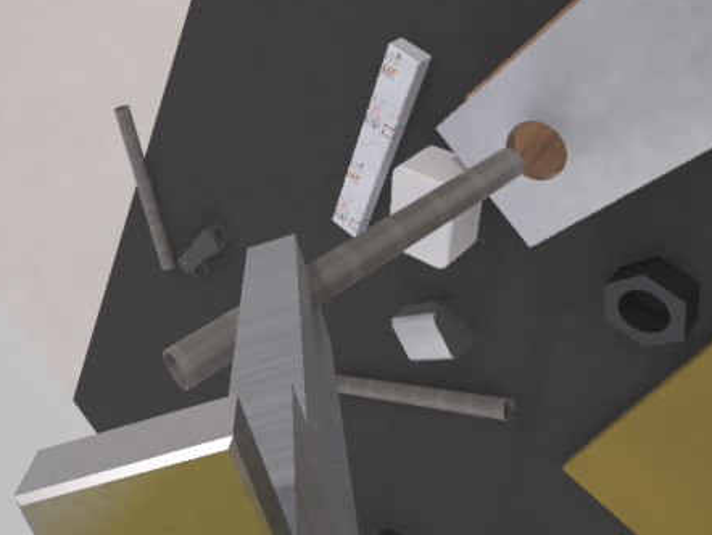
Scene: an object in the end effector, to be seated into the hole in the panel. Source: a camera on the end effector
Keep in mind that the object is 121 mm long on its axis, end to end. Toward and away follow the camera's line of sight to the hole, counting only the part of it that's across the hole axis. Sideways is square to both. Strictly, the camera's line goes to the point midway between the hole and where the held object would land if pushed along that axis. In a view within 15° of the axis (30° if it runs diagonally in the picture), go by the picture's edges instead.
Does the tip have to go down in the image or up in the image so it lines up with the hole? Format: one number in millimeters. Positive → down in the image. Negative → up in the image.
+1.9
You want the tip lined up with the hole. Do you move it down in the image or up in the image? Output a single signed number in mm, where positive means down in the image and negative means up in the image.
+1.9
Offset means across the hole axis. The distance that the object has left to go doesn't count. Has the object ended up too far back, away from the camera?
Yes
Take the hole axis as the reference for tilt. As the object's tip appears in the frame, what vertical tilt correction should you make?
Tip tilted up
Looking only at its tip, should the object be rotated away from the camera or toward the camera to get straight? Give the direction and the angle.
Away from the camera, 6°
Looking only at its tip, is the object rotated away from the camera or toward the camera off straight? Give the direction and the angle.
Toward the camera, 6°
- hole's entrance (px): [535, 151]
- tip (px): [509, 163]
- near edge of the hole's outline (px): [558, 133]
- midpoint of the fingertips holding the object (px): [289, 292]
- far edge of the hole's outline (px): [514, 167]
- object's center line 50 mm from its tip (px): [396, 233]
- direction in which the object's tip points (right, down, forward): [0.77, -0.42, 0.48]
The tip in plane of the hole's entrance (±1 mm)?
no
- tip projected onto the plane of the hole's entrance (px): [526, 150]
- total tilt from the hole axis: 7°
